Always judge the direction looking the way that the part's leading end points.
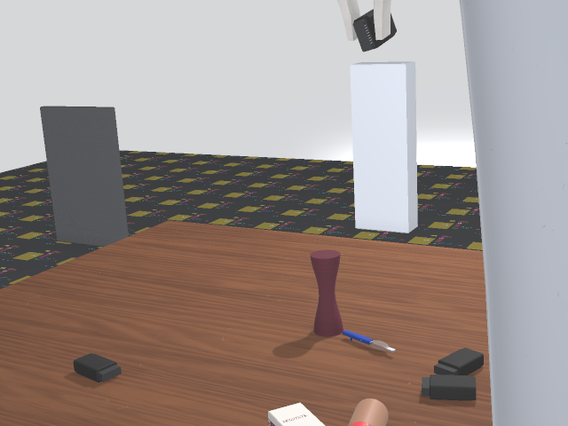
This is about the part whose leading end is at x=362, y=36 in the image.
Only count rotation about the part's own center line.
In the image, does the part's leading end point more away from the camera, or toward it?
toward
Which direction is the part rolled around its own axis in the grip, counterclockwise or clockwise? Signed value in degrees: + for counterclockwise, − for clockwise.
-14.7
